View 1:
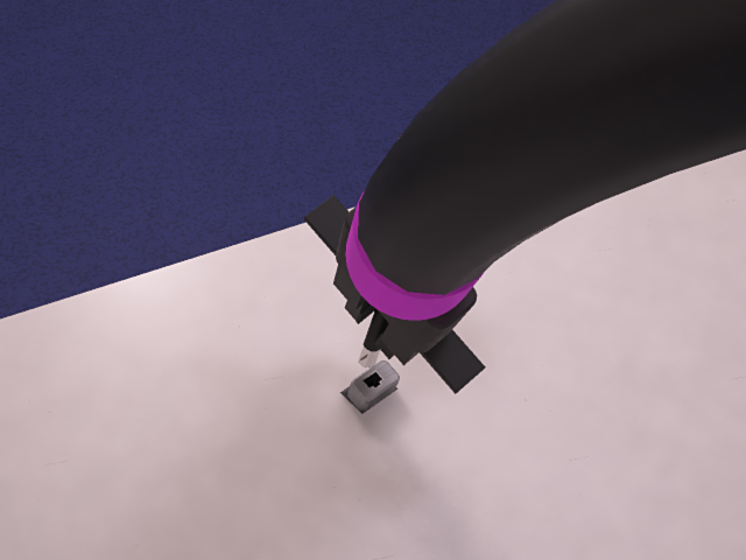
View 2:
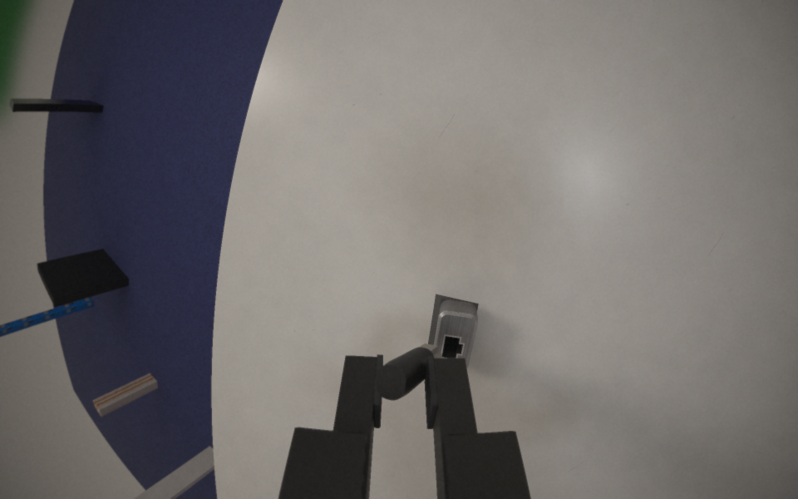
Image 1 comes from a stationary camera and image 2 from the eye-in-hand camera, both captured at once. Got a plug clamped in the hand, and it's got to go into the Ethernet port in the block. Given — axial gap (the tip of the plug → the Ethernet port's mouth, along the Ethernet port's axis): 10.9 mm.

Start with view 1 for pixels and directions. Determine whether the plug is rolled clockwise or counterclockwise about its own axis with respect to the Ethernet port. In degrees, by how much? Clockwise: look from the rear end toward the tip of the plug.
Counterclockwise, 3°
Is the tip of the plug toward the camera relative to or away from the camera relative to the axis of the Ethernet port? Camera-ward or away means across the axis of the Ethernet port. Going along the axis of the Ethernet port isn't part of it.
Away
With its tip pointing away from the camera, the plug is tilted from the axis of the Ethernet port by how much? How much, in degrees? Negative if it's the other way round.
-21
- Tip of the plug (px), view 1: (366, 362)
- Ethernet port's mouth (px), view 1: (372, 379)
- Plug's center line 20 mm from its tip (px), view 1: (374, 340)
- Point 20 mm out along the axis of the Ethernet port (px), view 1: (378, 365)
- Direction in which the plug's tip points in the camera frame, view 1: [-0.27, 0.81, 0.53]
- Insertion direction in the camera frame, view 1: [-0.21, 0.57, 0.80]
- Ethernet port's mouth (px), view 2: (450, 347)
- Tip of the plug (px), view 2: (430, 356)
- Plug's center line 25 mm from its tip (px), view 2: (414, 366)
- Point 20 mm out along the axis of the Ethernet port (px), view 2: (448, 368)
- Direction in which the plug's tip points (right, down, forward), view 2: [0.35, 0.13, 0.93]
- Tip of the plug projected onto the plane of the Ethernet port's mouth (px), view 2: (432, 345)
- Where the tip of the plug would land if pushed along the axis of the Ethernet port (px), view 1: (363, 370)
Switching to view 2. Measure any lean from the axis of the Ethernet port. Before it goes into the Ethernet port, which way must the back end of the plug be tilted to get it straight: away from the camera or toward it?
The back end must be tilted 18° away from the camera.
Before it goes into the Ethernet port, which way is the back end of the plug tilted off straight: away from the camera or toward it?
The back end is tilted 18° toward the camera.
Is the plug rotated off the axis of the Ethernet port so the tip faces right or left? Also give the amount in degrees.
Right, 11°
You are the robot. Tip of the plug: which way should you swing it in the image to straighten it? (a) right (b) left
b
